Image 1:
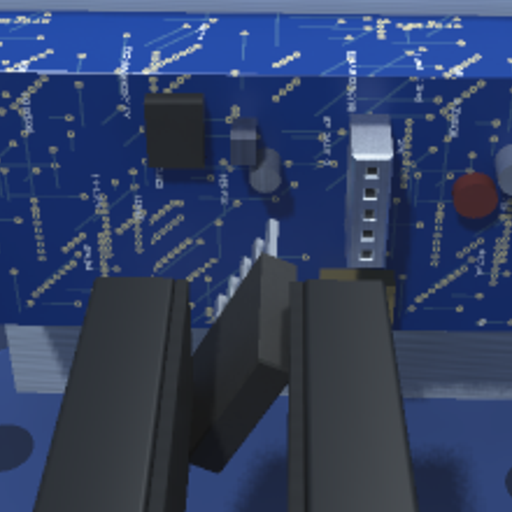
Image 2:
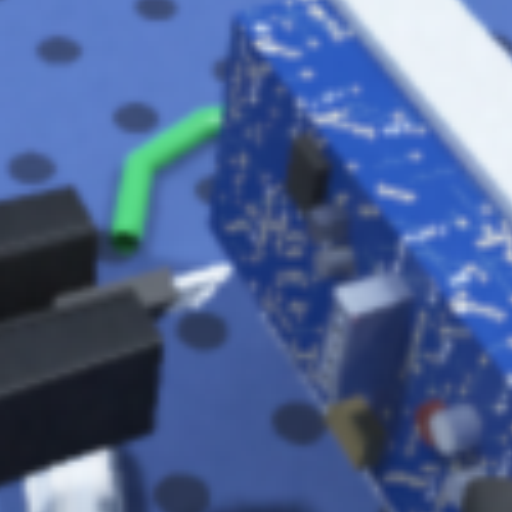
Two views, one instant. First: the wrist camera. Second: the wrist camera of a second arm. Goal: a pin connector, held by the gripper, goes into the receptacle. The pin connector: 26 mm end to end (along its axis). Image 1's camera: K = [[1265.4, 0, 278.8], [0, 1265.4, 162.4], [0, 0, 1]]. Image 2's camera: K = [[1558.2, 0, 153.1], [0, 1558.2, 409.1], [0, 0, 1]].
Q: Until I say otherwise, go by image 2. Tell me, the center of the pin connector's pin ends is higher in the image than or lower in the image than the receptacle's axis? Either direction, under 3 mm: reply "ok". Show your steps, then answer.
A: Tip at (213, 285), receptacle at (333, 348)
Gap along the axis ≈ 11.3 mm
Pushed straight in, it lands at (283, 264)
Its miss has a component of 94.2 px up in the image
Scale that way ≈ 6.99 px/mm
Offset = 94.2 / 6.99 = 13.5 mm
Answer: Higher
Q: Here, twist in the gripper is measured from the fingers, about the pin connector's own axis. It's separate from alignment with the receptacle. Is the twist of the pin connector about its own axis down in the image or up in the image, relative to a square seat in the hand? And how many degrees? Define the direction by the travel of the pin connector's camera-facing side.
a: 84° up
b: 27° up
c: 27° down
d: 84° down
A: c
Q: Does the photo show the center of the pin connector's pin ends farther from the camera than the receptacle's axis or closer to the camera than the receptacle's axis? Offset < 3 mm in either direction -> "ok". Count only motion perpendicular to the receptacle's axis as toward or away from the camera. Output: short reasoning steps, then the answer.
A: Image 2: tip at (213, 285), receptacle at (333, 348)
Image 1: tip at (246, 261), receptacle at (369, 215)
Let g be the gap along the axis, d the offset away from image 2's camera, and s the offset downward in image 2
s ≈ -13.5 mm
In image 2 it looks 13.6 mm out along the axis: 0.91 g + 0.41 d + 0.01 s = 13.6
In image 1 it looks -15.6 mm across the axis (right is positive): -0.69 d + 0.72 s = -15.6
Solving: g = 11.3 mm, d = 8.5 mm
Answer: Farther
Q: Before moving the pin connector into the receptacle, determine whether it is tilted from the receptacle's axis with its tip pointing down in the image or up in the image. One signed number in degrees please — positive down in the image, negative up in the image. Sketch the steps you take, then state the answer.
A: Tip at (213, 285)
10 mm back along its center line: (150, 303)
If it were straight, that would be at (150, 303)
The difference has a component of 0.0 px down in the image
At about 7.08 px/mm, that's 0.0 / 7.08 = 0.0 mm
Its back end leans asin(0.0 / 10) = 0° that way
Answer: 0
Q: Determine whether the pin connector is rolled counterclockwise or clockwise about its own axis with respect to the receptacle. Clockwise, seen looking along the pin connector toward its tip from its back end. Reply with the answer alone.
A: Clockwise
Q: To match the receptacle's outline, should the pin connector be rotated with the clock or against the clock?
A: against
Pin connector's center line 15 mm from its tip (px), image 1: (241, 347)
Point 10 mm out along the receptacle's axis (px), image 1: (372, 265)
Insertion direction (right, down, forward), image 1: [0.01, -0.60, 0.80]
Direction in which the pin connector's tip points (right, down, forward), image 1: [0.01, -0.60, 0.80]
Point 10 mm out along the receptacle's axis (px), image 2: (270, 368)
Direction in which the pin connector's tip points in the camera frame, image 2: [0.91, -0.29, 0.30]
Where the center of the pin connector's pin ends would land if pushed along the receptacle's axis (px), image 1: (249, 204)
